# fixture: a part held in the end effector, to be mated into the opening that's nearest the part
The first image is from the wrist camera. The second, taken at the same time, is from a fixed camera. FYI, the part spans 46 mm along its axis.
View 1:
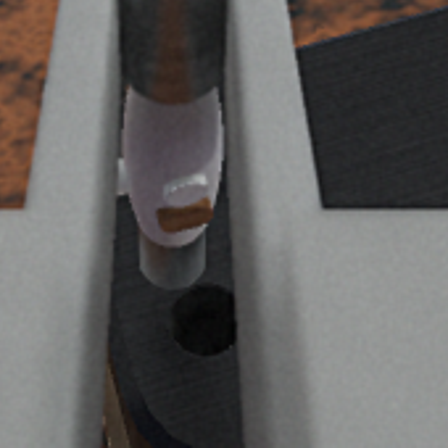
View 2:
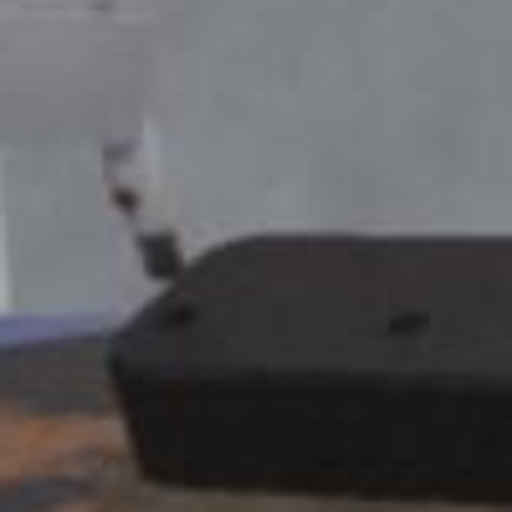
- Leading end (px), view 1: (172, 259)
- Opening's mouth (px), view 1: (205, 319)
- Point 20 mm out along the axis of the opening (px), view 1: (189, 193)
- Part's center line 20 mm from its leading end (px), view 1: (172, 137)
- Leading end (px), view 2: (165, 270)
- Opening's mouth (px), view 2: (175, 317)
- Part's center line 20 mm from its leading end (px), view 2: (131, 153)
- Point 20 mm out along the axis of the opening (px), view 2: (139, 195)
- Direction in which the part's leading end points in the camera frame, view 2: [0.32, 0.79, 0.52]
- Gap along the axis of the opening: 6.0 mm
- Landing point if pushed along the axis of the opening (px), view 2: (176, 306)
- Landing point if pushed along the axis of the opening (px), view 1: (177, 294)
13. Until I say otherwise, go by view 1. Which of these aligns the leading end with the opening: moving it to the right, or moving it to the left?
Right
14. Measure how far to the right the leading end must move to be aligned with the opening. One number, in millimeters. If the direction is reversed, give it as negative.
2.2
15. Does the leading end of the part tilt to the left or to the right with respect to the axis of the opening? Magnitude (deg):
4° left
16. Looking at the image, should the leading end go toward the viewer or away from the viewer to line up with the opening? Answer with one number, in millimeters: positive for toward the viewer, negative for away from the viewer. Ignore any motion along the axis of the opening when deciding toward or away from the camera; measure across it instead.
2.8
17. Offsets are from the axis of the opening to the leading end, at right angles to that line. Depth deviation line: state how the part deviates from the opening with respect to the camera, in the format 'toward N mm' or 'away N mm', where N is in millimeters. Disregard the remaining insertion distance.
away 2.8 mm
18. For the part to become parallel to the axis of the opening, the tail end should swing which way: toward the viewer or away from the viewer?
Away
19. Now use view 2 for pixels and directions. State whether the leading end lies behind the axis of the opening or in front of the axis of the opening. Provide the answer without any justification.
Behind
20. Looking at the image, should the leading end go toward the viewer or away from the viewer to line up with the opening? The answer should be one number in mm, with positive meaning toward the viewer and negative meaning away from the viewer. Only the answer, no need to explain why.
3.5
